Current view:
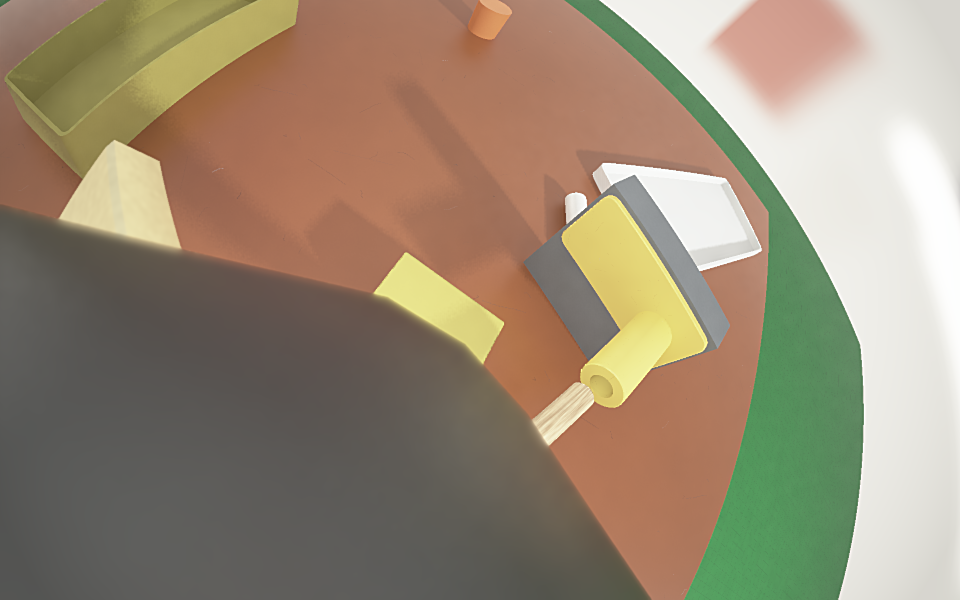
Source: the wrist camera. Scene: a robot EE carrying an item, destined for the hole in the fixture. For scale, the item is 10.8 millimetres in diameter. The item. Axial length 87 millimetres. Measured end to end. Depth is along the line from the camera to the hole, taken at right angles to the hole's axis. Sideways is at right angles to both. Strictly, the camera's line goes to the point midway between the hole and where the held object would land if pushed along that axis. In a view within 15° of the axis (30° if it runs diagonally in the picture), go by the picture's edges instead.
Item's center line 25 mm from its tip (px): (540,432)
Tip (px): (584,392)
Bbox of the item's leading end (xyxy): [574, 383, 593, 402]
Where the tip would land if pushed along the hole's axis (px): (594,382)
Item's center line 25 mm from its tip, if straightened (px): (541,433)
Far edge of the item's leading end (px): (579,397)
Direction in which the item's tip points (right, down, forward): [0.74, -0.42, 0.52]
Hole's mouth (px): (601,386)
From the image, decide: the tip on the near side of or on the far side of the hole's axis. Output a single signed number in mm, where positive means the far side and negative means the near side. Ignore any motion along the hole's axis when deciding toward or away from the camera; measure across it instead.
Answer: 1
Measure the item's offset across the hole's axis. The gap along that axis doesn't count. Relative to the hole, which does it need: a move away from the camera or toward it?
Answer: toward
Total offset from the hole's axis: 3 mm
